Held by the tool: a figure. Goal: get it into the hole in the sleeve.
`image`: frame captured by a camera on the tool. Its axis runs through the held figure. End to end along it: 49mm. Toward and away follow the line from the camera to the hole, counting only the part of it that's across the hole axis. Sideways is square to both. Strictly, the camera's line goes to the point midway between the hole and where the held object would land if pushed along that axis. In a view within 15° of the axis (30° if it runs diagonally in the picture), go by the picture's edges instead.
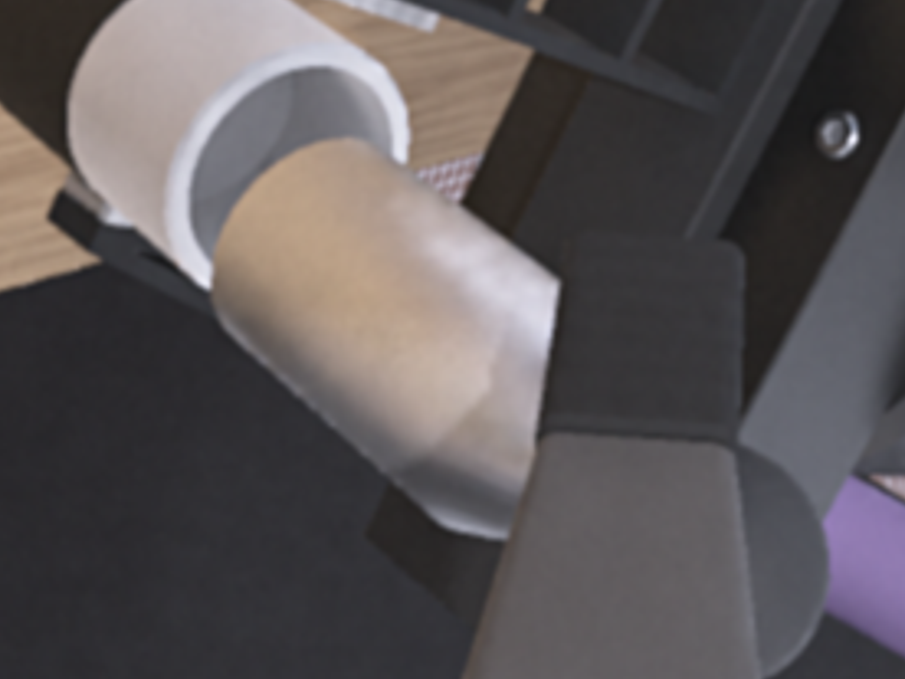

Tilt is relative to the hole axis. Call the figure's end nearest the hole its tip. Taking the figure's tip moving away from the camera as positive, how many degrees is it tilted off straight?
-2°
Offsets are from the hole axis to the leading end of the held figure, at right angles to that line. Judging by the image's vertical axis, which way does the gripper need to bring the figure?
Up
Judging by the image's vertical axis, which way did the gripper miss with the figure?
Down
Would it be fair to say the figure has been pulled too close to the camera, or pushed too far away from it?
pulled
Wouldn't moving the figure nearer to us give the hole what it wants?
No
